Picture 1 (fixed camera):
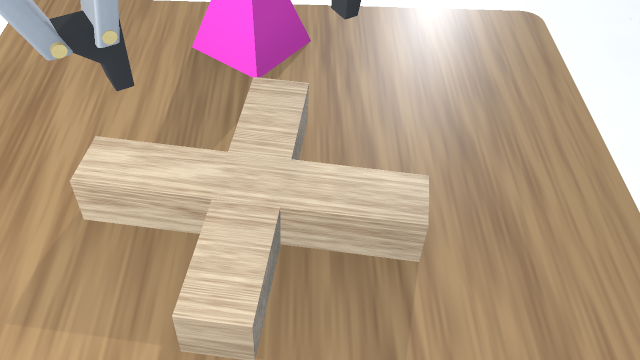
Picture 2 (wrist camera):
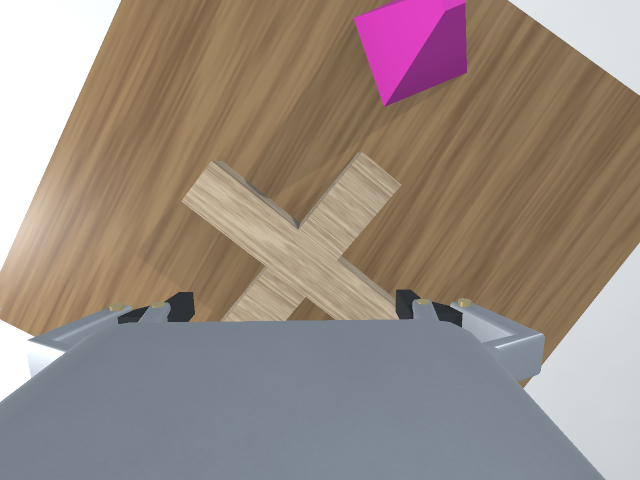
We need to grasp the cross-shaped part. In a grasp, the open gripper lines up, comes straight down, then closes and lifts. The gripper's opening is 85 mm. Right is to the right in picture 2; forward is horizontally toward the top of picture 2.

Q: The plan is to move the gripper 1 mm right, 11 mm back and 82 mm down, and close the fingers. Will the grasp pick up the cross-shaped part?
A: Yes.
